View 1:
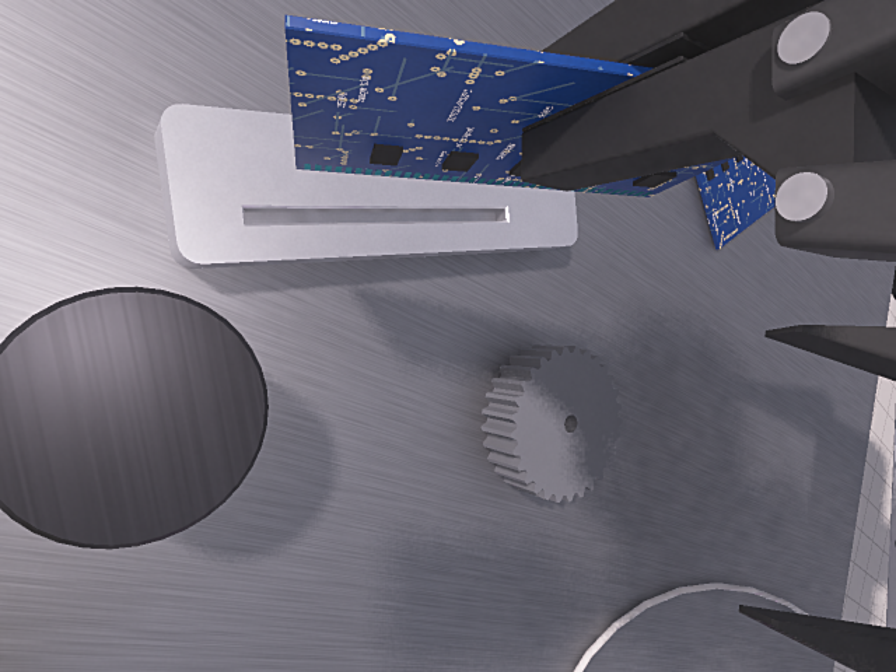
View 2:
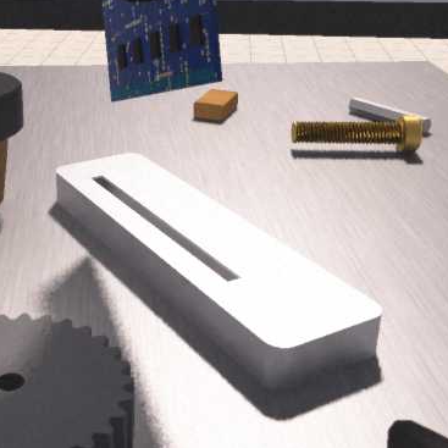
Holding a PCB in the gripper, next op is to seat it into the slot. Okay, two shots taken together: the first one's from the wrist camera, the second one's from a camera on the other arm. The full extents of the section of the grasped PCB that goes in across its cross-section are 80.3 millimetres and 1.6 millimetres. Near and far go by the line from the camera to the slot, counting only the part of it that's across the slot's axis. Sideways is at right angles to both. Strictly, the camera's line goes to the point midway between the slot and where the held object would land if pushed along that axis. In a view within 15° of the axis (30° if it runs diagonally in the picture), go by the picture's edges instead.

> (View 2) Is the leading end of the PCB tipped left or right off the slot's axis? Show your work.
Leading end at [157, 93]
20 mm back along its center line: [151, 26]
If it were straight, that would be at [159, 26]
The difference has a component of 7.3 px left
At about 3.42 px/mm, that's 7.3 / 3.42 = 2.1 mm
Its back end leans asin(2.1 / 20) = 6° that way, so its leading end points right
Final answer: right
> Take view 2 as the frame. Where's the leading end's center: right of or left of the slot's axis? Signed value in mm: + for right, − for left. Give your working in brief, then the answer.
Leading end at [157, 93], slot at [155, 221]
Gap along the axis ≈ 42.3 mm
Pushed straight in, it lands at [155, 220]
Its miss has a component of 0.4 px left
Scale that way ≈ 3.14 px/mm
Offset = 0.4 / 3.14 = 0.1 mm
Final answer: -0.1
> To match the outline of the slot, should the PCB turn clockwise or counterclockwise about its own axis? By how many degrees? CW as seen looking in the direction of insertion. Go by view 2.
counterclockwise, 8°
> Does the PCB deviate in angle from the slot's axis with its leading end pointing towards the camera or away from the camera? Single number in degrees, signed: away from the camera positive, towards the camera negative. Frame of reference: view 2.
-19
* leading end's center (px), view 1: [486, 181]
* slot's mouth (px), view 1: [395, 215]
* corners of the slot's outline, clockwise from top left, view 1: [244, 207], [506, 208], [507, 220], [246, 223]
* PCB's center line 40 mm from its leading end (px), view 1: [569, 99]
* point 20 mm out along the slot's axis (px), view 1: [433, 201]
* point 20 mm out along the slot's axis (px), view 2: [157, 162]
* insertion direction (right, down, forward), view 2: [0.02, 0.92, 0.38]
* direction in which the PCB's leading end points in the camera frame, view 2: [0.09, 0.99, 0.05]
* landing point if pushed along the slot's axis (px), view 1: [394, 215]
